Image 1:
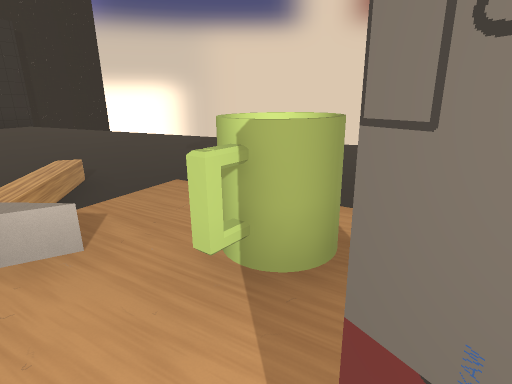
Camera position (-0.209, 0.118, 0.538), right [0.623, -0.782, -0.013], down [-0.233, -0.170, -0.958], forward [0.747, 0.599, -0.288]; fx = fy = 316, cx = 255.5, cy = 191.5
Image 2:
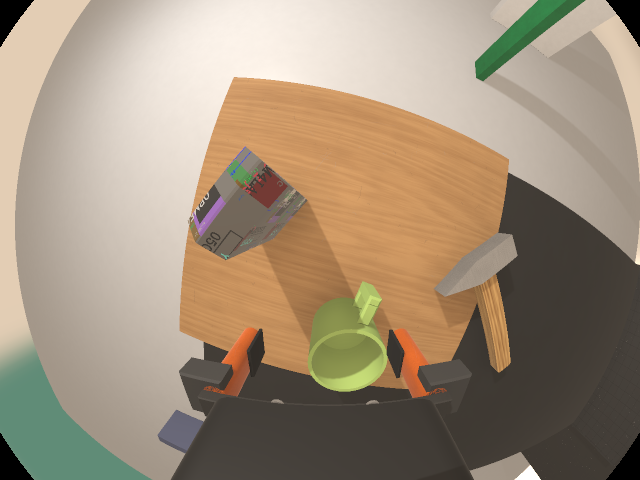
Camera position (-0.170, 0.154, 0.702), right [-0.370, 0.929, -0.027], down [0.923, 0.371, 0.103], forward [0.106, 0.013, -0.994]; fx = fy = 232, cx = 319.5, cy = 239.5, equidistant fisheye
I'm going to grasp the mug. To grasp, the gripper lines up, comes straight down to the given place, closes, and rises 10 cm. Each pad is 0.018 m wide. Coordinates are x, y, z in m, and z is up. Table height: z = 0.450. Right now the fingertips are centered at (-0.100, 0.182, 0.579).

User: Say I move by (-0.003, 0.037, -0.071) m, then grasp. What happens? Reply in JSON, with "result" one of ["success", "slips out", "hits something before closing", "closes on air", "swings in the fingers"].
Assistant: {"result": "success"}

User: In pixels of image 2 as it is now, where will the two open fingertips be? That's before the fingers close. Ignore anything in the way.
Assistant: (323, 313) and (404, 310)

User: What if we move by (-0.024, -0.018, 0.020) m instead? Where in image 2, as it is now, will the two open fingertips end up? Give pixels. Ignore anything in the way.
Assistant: (234, 310) and (387, 313)

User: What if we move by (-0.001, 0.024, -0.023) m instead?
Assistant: (303, 335) and (408, 332)
